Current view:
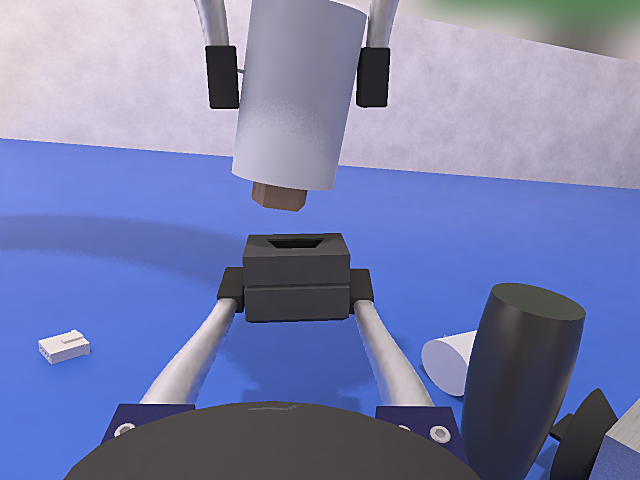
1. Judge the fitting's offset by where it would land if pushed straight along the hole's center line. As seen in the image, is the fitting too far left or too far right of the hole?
Too far left
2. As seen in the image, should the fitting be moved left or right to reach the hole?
Right
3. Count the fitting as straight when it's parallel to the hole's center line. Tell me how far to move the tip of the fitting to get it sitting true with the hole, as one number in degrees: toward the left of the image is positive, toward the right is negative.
-10°
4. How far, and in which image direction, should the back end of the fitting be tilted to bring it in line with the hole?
10° to the left
